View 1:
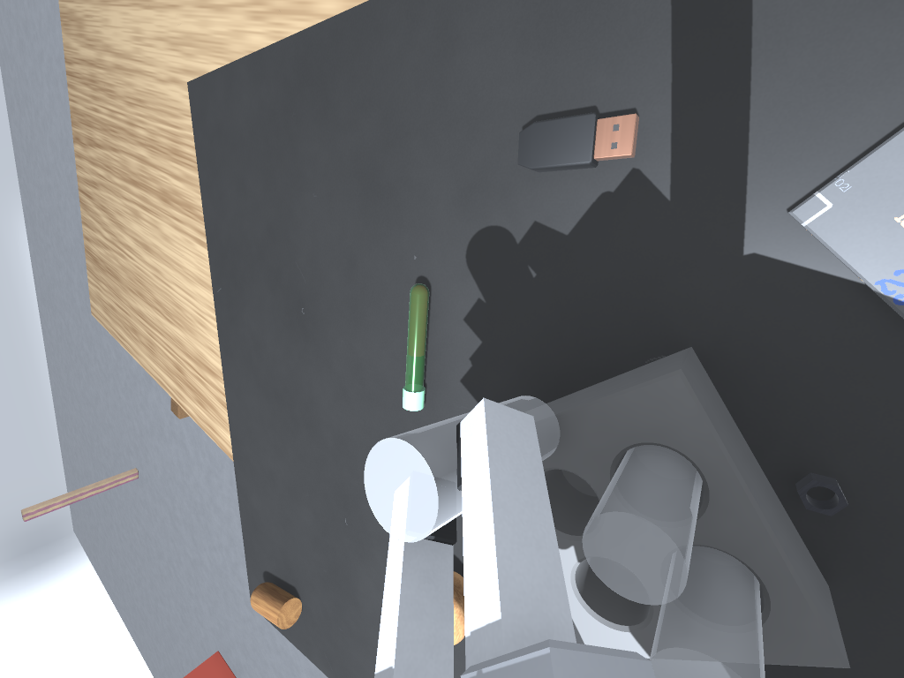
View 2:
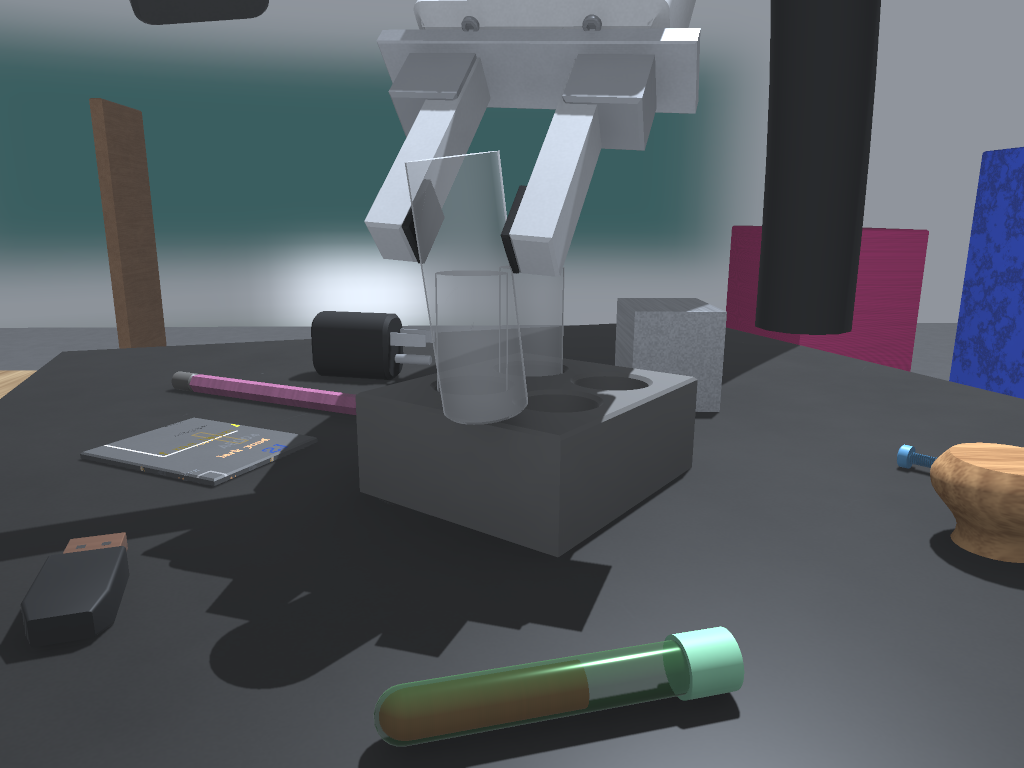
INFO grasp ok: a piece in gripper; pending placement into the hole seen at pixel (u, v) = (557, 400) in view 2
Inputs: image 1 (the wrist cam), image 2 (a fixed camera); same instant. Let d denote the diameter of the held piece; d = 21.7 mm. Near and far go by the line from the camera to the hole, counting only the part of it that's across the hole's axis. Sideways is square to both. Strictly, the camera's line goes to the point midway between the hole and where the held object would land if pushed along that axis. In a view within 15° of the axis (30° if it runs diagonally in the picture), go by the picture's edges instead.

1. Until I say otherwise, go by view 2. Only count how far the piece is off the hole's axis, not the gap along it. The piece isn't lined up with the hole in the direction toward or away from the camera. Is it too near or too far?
Too near
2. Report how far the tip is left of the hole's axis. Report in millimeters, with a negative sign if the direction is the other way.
19.1
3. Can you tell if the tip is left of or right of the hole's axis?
left
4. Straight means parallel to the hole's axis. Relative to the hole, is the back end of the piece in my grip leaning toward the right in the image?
No
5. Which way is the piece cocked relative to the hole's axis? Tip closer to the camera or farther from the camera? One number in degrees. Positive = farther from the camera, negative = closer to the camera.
6
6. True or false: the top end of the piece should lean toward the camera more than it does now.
False
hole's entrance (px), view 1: x=564, y=504
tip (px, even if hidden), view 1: x=530, y=427
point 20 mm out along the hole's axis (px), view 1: x=540, y=538
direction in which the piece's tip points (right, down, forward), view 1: [0.60, -0.03, 0.80]
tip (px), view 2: x=486, y=409
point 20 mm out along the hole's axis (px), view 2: x=558, y=330
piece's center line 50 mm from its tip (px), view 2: x=459, y=210
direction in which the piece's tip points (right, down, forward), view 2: [0.11, 0.94, 0.32]
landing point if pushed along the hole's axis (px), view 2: x=486, y=420
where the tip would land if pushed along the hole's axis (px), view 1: x=533, y=424
